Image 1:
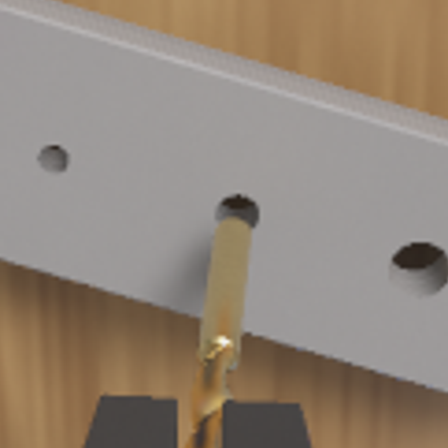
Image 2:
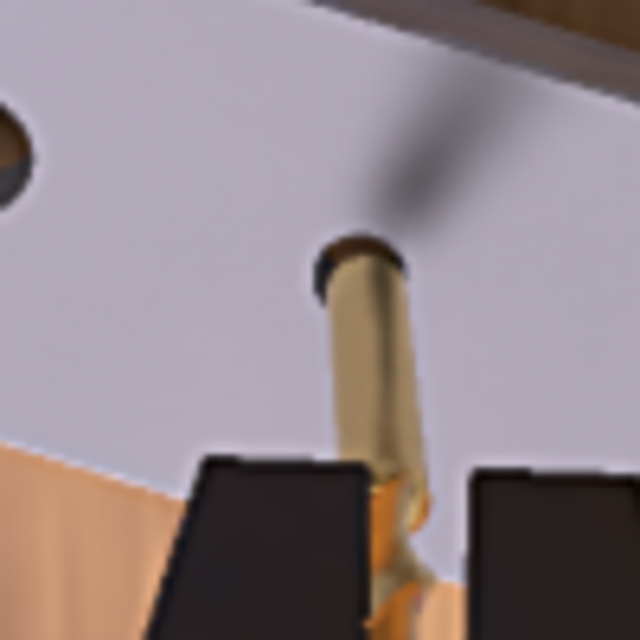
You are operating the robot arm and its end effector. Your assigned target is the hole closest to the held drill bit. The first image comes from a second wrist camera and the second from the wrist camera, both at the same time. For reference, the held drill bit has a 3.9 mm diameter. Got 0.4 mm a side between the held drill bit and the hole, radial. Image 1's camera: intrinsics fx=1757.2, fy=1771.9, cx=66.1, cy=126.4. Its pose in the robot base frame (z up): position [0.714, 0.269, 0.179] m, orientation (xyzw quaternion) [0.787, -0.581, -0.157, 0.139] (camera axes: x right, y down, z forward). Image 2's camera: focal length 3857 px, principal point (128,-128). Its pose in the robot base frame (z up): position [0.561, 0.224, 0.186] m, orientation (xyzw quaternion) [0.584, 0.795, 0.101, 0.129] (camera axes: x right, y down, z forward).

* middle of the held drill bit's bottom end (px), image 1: (233,233)
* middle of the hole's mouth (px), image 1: (237,215)
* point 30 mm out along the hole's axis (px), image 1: (238,366)
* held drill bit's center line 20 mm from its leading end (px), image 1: (220,338)
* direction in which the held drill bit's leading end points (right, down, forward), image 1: [0.15, -0.43, 0.89]
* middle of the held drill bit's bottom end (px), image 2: (367,291)
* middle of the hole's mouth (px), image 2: (359,278)
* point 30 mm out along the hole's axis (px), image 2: (337,575)
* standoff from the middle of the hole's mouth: 2.9 mm
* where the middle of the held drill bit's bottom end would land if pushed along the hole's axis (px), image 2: (368,266)
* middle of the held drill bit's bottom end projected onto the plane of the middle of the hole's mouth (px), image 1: (233,220)
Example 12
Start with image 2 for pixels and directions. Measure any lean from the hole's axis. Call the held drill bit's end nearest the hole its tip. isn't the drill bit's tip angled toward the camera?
no
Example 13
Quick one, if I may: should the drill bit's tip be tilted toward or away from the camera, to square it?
Toward
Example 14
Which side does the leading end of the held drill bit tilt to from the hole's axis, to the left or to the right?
left
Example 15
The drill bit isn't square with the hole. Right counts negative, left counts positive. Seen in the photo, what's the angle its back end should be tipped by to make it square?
3°
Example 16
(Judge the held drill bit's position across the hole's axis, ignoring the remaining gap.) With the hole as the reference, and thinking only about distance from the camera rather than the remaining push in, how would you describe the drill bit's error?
Closer to the camera than the target
